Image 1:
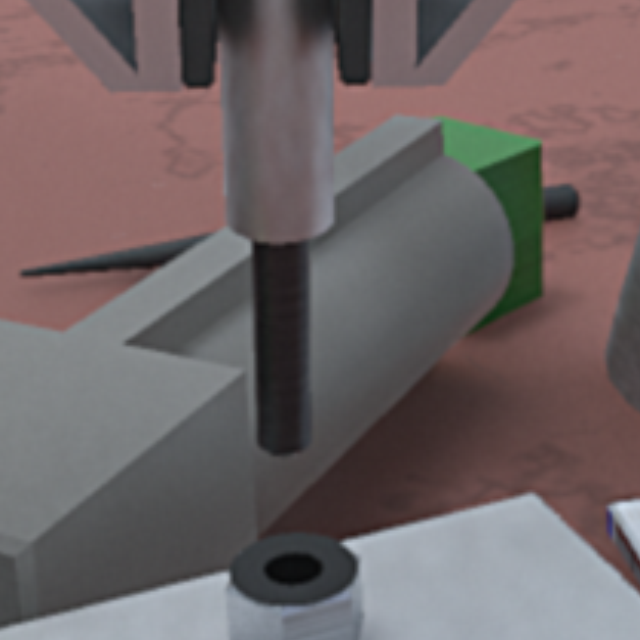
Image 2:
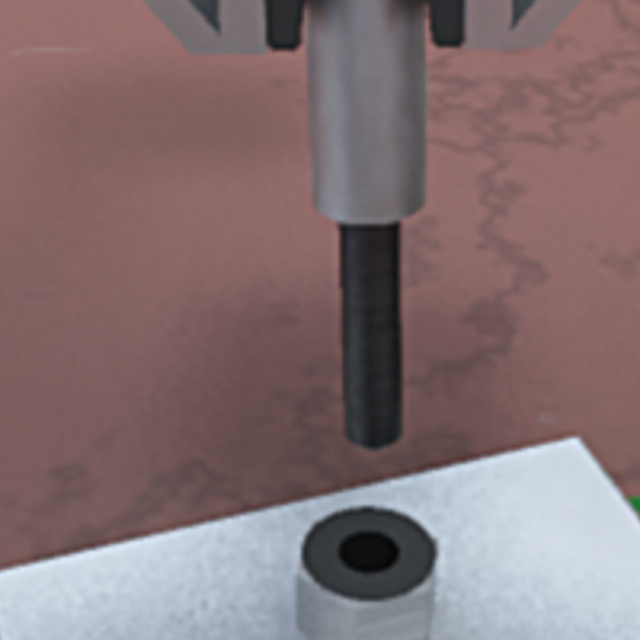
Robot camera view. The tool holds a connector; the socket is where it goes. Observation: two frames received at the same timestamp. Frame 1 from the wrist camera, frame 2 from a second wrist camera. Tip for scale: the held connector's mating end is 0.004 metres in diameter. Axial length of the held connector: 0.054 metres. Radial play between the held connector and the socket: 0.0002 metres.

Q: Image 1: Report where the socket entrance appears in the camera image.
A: (293, 569)
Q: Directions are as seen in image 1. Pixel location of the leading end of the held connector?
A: (284, 446)
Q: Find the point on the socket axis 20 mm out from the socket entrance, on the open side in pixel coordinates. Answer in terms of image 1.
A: (278, 319)
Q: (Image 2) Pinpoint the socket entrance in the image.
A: (368, 552)
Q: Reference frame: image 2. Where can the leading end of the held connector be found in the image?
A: (373, 438)
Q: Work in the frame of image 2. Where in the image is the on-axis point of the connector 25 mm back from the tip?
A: (367, 95)
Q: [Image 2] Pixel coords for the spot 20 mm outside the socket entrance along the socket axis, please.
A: (375, 317)
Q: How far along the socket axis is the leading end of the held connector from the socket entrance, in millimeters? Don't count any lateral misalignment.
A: 10 mm
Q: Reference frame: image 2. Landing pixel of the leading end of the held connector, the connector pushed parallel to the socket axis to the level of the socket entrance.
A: (370, 552)
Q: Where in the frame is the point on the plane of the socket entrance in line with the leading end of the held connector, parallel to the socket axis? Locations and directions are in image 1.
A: (291, 568)
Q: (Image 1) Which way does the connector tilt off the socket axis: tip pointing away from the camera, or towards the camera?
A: Away
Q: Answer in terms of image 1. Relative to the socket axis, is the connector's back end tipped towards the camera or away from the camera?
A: Towards
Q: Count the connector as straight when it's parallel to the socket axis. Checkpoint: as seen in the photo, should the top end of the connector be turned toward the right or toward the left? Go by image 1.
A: left
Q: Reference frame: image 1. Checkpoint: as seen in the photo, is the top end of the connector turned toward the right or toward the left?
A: right
